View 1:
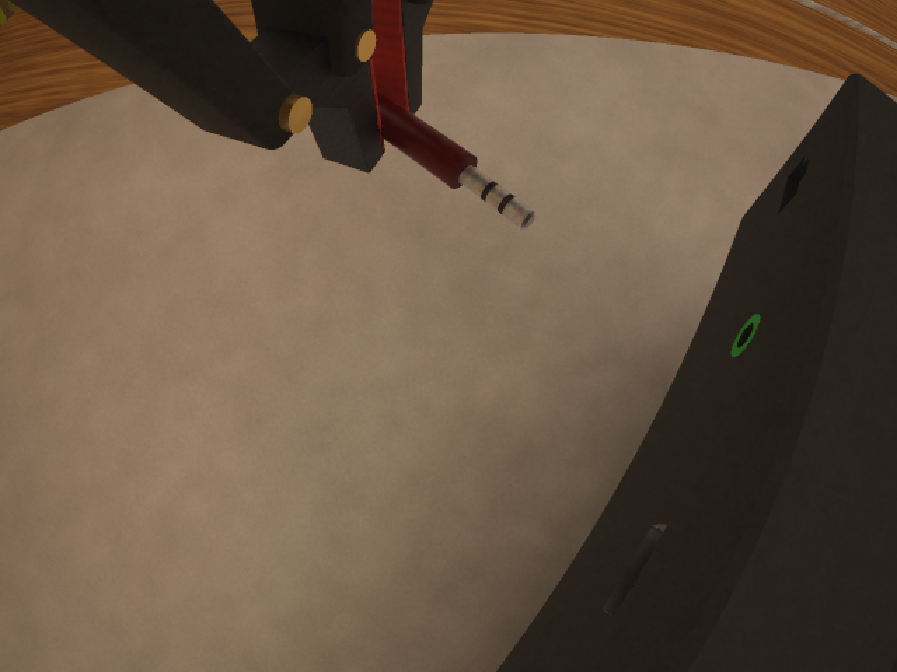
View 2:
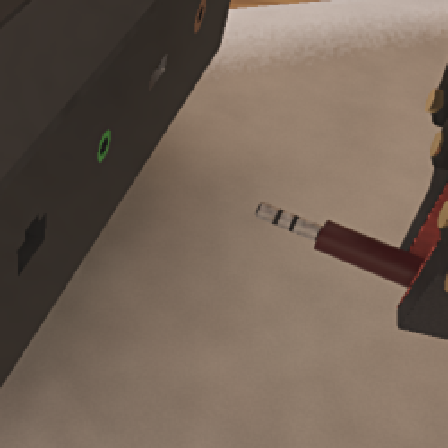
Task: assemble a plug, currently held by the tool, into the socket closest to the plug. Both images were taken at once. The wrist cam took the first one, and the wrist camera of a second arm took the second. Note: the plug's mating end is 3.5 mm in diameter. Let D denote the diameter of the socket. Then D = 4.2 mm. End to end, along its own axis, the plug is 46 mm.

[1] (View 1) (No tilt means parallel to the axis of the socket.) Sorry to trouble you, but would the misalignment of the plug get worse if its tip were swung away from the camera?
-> No
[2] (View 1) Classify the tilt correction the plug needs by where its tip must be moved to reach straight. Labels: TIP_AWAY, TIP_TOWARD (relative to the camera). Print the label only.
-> TIP_AWAY
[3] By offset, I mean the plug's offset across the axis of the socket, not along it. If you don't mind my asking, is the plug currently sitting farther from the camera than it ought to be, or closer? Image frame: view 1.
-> farther
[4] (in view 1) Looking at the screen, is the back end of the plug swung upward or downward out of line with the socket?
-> upward
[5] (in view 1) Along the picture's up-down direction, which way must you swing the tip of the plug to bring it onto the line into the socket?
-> Upward
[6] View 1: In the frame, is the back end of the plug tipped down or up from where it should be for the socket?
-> up
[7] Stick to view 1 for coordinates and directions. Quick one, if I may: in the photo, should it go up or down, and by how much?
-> Up, 2.7 mm
